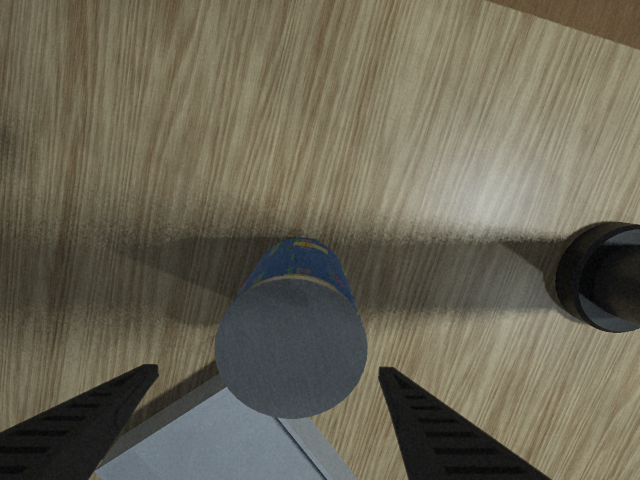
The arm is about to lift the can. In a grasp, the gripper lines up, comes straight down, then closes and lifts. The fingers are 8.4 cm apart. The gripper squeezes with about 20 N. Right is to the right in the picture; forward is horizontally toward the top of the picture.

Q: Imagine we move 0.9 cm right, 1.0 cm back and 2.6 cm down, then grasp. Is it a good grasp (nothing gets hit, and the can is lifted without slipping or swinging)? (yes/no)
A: no

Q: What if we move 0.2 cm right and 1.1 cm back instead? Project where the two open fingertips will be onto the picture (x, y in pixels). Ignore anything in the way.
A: [166, 396] and [382, 398]

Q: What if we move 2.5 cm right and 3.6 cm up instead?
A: [187, 449] and [496, 449]
